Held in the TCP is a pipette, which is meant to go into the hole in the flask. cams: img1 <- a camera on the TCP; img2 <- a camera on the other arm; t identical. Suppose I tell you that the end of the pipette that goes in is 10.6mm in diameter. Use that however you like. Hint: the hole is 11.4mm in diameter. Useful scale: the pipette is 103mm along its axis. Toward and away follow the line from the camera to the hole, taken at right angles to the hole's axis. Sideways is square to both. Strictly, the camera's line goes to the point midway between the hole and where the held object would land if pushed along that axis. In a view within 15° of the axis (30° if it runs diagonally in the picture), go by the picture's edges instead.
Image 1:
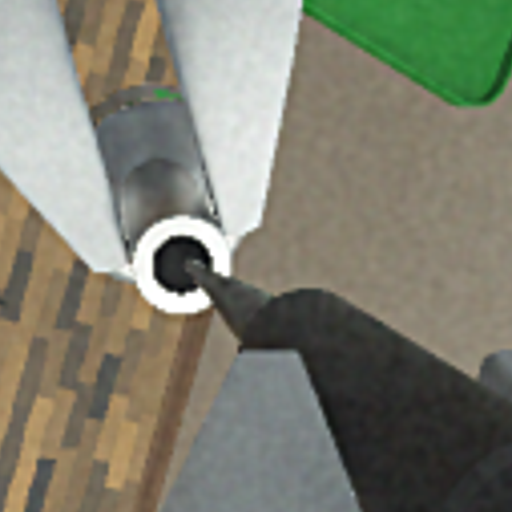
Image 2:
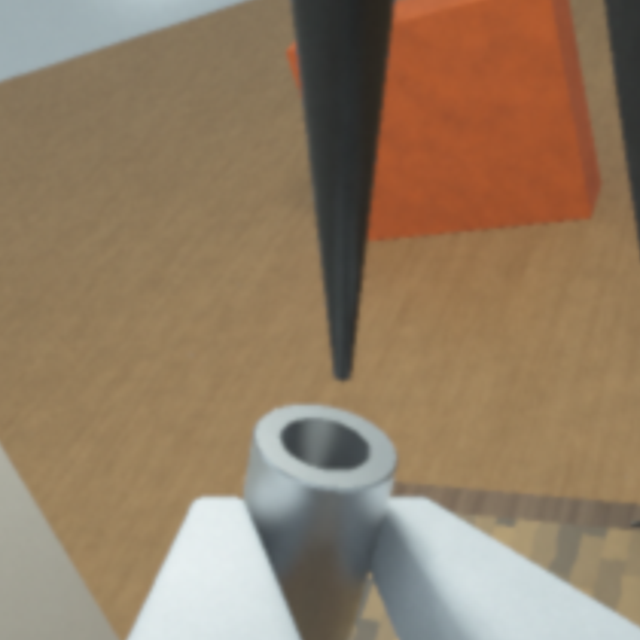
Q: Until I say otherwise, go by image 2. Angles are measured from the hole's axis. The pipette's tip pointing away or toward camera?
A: away
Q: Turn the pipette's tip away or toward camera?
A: toward
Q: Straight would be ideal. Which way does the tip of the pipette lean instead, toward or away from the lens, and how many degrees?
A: Away from the lens, 5°
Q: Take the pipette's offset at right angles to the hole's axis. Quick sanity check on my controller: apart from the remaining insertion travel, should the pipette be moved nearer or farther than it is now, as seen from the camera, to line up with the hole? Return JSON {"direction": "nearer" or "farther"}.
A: {"direction": "farther"}
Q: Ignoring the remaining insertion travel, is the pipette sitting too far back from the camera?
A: No.
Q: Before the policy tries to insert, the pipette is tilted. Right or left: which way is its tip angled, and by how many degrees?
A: Right, 9 degrees
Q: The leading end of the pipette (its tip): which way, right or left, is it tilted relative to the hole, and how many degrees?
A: Right, 9°
